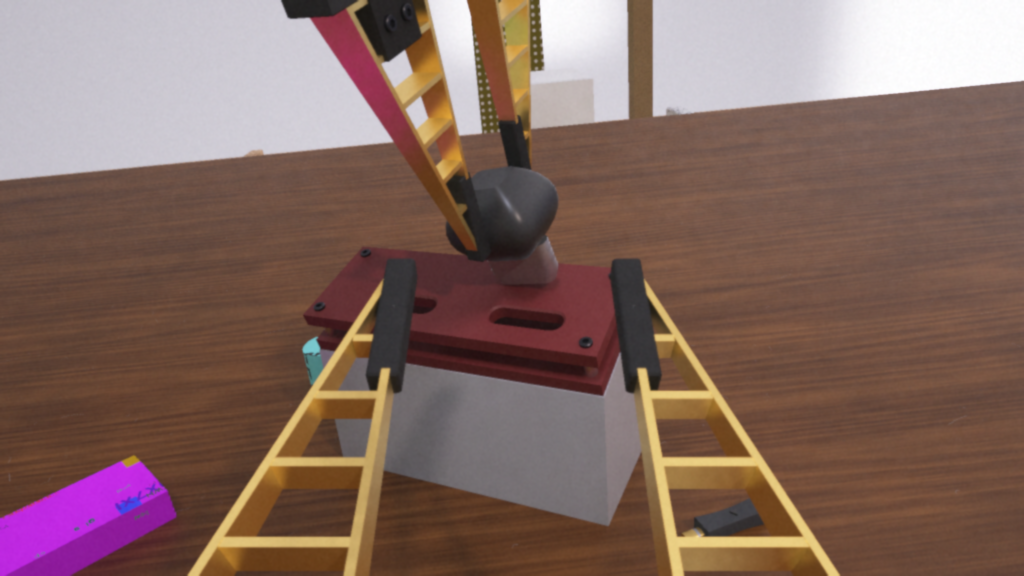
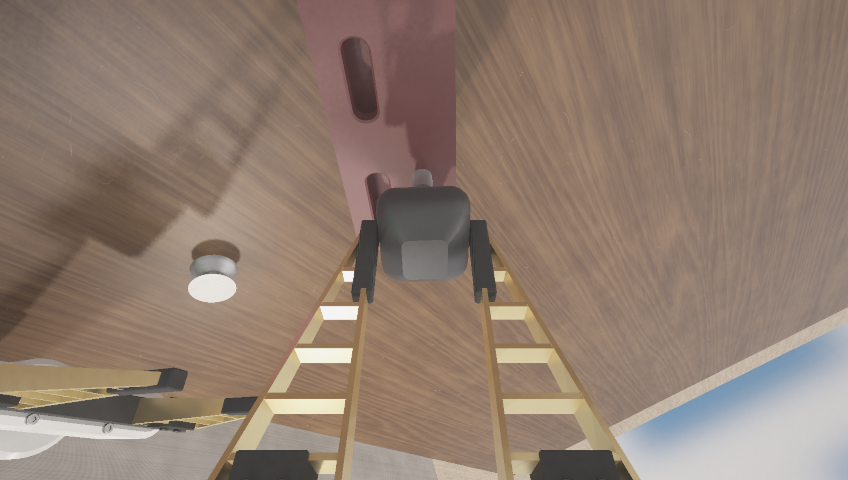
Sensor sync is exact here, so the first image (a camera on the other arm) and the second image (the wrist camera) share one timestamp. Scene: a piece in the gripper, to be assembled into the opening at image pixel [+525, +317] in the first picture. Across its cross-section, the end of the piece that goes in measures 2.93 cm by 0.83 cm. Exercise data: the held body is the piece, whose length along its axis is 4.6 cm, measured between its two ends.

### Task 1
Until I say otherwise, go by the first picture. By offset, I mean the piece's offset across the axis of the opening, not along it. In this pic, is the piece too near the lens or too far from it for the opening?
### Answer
Too far
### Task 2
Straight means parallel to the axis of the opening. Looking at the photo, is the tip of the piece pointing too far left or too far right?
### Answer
It's pointing too far right.
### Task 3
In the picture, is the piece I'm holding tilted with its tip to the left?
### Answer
No
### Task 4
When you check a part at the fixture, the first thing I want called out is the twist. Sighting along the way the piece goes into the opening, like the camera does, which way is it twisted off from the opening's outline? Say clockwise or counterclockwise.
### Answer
clockwise
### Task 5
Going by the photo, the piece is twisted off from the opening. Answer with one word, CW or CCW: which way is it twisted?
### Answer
CW
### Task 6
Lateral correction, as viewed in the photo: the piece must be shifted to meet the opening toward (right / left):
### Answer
Left
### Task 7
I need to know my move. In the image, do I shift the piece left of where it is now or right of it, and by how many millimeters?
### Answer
Left of it, 5.0 mm
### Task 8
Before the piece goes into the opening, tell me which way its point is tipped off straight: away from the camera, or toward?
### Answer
Toward
